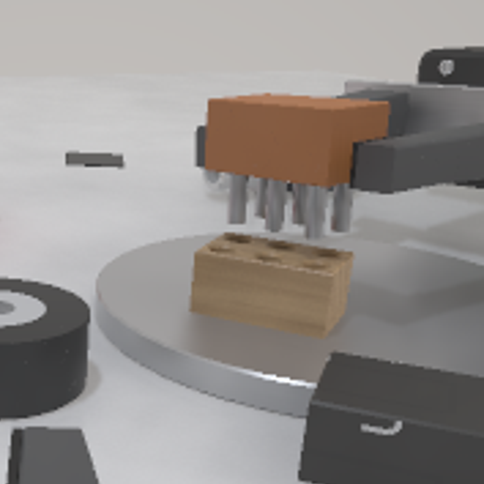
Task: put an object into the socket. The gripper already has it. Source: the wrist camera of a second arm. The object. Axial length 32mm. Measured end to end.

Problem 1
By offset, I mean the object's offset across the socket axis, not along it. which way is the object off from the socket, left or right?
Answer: right
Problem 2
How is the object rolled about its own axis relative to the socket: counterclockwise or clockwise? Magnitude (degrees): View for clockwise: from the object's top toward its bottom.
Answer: Clockwise, 19°
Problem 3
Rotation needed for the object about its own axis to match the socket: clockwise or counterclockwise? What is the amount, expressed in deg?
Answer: Counterclockwise, 19°
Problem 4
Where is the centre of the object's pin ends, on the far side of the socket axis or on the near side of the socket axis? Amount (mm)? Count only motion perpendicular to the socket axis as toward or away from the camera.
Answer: Can't tell exactly from this view: somewhere between 3 mm to the near side and 9 mm to the far side. I'd look again from closer, or from another side.
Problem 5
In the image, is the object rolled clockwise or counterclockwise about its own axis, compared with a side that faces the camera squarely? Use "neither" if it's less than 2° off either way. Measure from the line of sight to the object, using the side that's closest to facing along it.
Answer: Clockwise
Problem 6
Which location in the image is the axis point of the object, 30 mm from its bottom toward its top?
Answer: (296, 109)
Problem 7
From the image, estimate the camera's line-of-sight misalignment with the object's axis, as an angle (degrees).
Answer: 78°
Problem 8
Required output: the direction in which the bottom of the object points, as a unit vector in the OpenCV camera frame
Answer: [0.01, 0.94, 0.35]
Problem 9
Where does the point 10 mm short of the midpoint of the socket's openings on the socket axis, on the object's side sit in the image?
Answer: (280, 213)
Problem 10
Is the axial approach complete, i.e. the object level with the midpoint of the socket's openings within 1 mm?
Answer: No
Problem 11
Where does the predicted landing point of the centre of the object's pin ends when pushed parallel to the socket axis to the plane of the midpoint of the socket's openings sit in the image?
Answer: (284, 245)
